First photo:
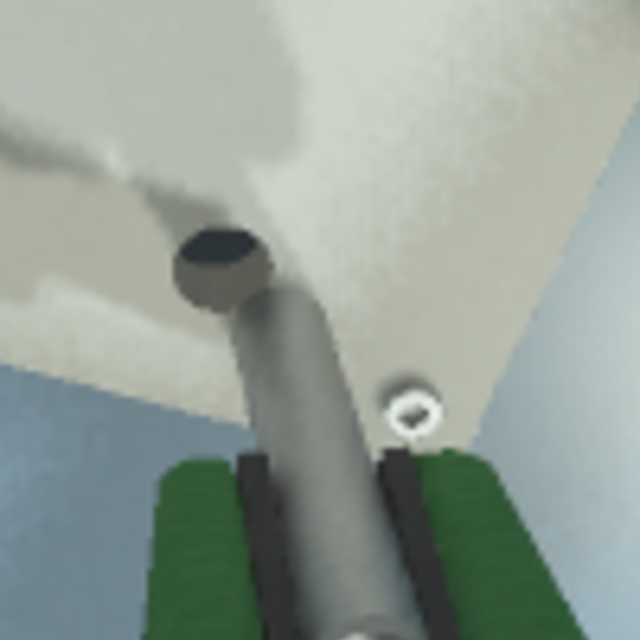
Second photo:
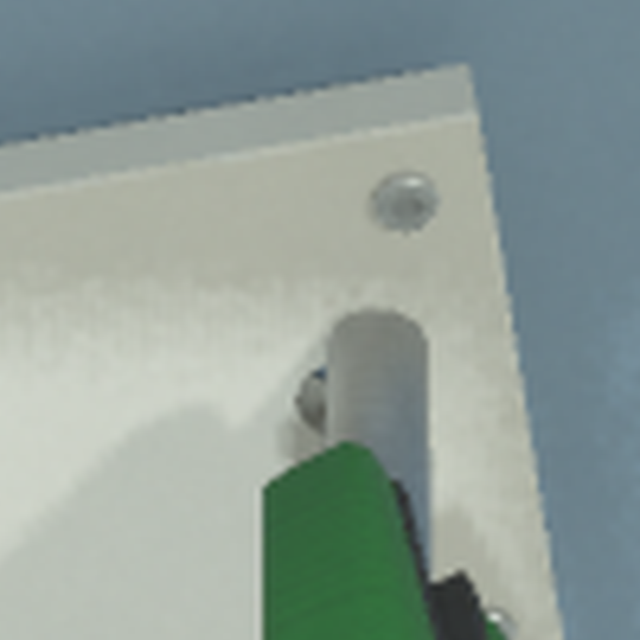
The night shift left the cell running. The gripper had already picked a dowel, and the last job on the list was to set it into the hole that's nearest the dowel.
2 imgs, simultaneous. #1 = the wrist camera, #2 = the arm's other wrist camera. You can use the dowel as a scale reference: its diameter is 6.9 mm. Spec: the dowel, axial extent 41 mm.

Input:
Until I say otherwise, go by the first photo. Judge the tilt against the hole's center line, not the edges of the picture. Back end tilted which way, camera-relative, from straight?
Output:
Toward the camera.
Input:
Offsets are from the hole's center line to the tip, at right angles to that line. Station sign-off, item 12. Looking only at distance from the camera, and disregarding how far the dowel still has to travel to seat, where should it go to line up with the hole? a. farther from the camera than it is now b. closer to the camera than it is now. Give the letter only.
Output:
b
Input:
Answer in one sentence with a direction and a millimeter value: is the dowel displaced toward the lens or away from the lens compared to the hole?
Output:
It is displaced 5.2 mm away from the lens.
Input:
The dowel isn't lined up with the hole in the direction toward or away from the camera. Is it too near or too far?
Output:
Too far
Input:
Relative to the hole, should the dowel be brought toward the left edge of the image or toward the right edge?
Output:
It should be brought toward the left edge.
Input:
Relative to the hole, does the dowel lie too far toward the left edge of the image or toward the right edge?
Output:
It lies too far toward the right edge.
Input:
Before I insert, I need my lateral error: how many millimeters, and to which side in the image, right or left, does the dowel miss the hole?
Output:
3.0 mm, right
